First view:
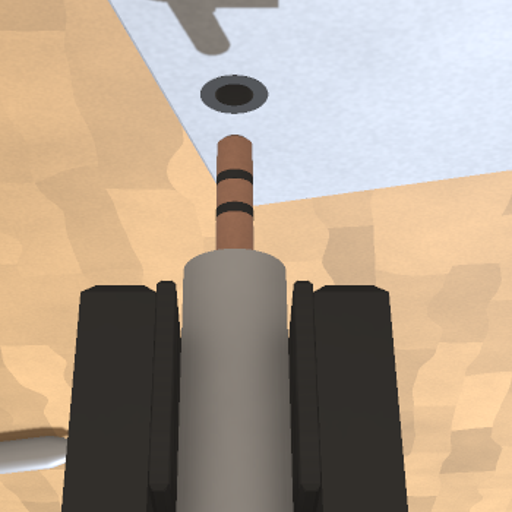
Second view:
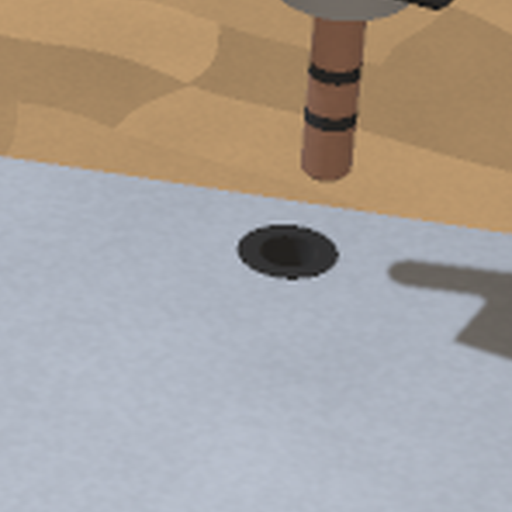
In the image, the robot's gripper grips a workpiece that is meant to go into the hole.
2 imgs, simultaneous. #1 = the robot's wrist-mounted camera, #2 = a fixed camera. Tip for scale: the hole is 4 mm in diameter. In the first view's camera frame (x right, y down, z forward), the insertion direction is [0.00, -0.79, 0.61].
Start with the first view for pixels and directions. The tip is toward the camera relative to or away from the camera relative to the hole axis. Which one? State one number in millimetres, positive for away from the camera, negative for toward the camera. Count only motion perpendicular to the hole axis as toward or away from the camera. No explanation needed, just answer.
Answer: -2
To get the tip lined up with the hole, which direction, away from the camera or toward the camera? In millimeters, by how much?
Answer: Away, 2 mm
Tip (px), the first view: (234, 141)
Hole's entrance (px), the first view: (234, 94)
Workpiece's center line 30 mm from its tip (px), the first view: (234, 450)
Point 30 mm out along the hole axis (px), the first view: (234, 376)
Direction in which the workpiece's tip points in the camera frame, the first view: [0.00, -0.79, 0.61]
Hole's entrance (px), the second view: (287, 252)
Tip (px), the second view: (325, 172)
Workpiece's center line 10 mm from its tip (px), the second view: (337, 41)
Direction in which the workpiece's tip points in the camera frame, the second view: [-0.04, 0.77, 0.63]
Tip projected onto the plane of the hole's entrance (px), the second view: (316, 261)
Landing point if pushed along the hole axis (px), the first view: (234, 82)
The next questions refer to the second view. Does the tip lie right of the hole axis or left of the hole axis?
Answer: Right
